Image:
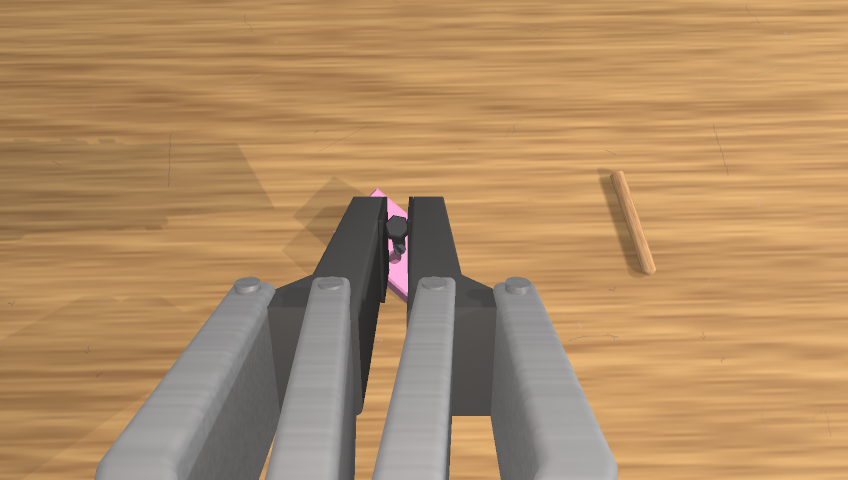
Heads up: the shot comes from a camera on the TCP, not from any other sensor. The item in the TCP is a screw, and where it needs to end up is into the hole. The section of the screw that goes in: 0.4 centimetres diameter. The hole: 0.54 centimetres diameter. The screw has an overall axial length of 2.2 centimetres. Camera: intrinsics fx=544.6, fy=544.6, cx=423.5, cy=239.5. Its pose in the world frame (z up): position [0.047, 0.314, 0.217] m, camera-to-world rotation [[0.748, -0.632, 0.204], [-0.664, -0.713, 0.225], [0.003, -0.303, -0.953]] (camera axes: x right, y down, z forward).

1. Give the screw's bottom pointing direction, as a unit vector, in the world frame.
[-0.01, 0.00, -1.00]

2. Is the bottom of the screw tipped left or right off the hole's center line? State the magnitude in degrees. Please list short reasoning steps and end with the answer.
Bottom at (399, 249)
20 mm back along its center line: (397, 228)
If it were straight, that would be at (396, 228)
The difference has a component of 0.5 px right
At about 3.55 px/mm, that's 0.5 / 3.55 = 0.1 mm
Its tail end leans asin(0.1 / 20) = 0° that way
=> 0 degrees

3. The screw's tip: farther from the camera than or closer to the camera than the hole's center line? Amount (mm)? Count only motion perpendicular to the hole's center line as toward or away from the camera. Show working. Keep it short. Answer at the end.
Bottom at (399, 249), hole at (394, 257)
Gap along the axis ≈ 34.0 mm
Pushed straight in, it lands at (403, 275)
Its miss has a component of 19.4 px closer to the camera
Scale that way ≈ 2.55 px/mm
Offset = 19.4 / 2.55 = 7.6 mm
=> closer, 7.6 mm

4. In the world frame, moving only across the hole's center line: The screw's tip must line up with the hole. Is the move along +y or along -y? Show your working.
Move right ≈ -2.2 mm, along [0.85, -0.53, 0.00]
Move farther from the camera ≈ 7.6 mm, along [0.53, 0.85, 0.00]
y: -2.2 × -0.53 + 7.6 × 0.85 = 7.6 mm
=> +y

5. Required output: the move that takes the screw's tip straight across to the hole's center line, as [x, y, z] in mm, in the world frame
[2.1, 7.6, 0.0]

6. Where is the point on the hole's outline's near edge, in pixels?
(395, 263)

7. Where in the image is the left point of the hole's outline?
(387, 258)

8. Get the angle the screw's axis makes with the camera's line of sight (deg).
17 degrees

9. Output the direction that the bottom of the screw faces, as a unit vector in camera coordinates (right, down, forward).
[-0.01, 0.30, 0.95]
